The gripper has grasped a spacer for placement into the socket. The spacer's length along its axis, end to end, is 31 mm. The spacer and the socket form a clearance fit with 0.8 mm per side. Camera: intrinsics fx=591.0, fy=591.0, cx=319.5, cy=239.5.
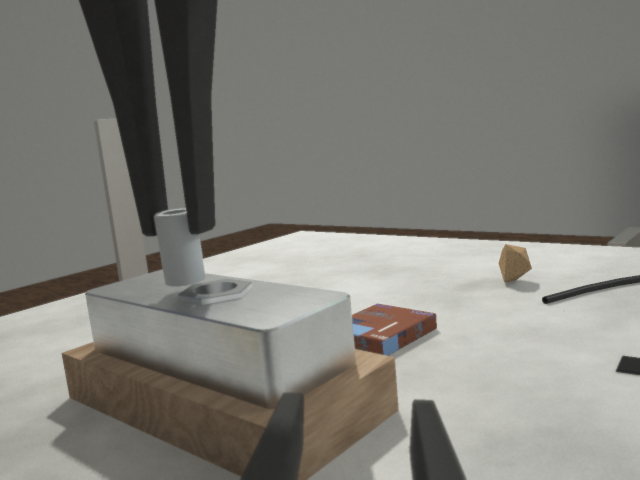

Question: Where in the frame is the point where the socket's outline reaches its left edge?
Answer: [192, 291]
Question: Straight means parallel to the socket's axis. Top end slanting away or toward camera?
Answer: toward
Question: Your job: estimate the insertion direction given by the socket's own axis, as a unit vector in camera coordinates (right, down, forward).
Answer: [0.09, 0.98, 0.18]
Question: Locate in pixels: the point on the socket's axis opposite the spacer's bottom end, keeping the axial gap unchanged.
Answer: [214, 281]
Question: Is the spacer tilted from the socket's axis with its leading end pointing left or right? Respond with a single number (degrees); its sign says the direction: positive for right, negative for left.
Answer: 1
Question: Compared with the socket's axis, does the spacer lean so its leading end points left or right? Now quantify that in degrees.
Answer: Right, 1 degree
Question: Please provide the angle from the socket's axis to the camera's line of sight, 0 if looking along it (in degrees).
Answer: 76 degrees
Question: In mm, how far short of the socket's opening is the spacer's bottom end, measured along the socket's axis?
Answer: 3.1 mm
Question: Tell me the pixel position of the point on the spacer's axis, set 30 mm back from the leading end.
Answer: [174, 214]
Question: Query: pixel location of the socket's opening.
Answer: [215, 288]
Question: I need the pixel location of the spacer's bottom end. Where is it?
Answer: [185, 280]
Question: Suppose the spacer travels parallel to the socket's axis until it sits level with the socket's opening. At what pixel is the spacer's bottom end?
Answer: [186, 286]
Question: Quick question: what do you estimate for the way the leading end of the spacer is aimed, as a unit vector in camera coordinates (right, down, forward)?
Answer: [0.10, 0.97, 0.22]
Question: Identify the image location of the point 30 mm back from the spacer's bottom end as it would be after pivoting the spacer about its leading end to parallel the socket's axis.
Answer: [176, 213]
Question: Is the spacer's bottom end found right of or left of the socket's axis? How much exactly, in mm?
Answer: Left, 12.2 mm
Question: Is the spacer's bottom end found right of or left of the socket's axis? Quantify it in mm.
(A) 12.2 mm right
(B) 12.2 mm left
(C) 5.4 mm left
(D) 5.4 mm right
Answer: B
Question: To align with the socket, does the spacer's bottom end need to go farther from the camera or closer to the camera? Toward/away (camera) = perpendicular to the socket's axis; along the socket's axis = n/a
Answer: Closer
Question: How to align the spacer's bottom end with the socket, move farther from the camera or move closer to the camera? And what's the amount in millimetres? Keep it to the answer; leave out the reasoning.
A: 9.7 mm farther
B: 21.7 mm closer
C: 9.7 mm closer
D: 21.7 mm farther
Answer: C
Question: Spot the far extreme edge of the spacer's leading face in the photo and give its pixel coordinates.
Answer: [185, 275]
